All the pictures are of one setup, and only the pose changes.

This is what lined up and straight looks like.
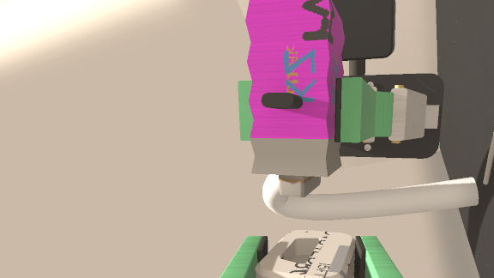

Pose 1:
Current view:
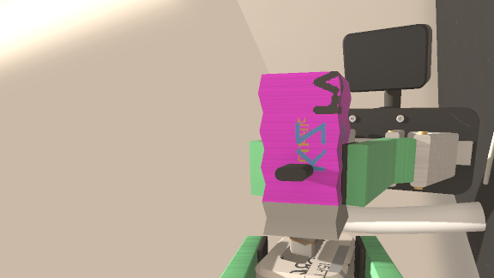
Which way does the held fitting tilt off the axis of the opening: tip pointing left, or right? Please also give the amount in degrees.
0°

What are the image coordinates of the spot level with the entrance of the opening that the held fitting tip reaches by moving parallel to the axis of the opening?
(309, 249)

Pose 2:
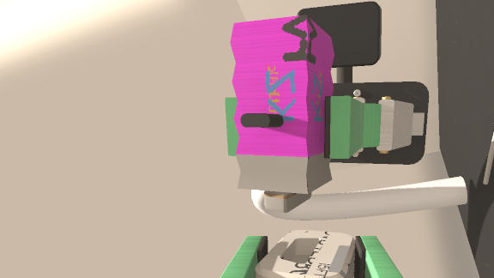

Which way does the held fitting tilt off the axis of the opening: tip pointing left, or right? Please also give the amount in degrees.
0°

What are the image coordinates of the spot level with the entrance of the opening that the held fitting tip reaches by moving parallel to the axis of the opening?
(289, 247)

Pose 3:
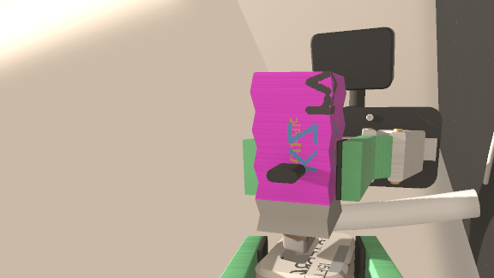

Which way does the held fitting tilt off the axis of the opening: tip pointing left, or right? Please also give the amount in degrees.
0°

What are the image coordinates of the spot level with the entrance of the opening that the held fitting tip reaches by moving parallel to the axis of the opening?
(302, 246)

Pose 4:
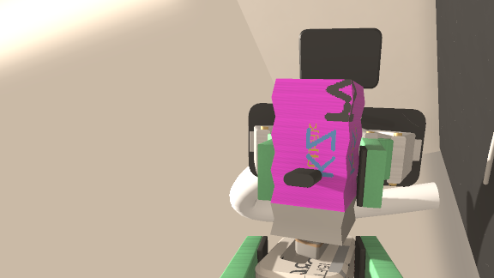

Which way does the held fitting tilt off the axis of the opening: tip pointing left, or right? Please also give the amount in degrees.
left, 2°

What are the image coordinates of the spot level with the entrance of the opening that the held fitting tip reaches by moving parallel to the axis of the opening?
(315, 247)

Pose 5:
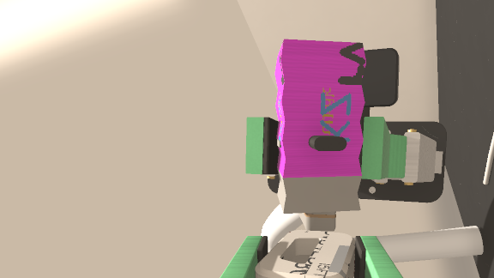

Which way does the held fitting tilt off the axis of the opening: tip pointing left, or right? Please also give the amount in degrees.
0°

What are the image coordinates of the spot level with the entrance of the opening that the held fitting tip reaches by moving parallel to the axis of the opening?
(314, 249)

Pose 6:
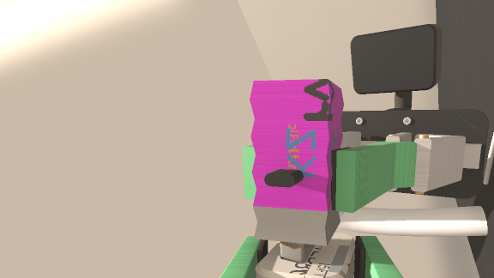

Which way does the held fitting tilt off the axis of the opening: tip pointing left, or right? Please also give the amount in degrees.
0°

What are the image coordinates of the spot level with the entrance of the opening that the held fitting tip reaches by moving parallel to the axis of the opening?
(300, 248)

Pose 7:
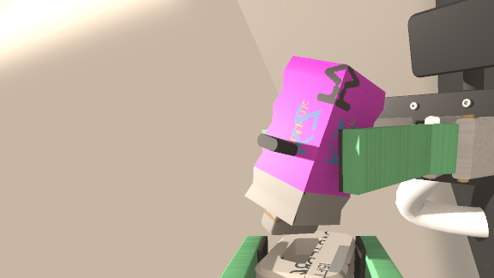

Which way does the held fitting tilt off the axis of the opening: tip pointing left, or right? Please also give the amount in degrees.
left, 19°

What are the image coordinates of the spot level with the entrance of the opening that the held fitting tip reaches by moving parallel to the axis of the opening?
(287, 246)
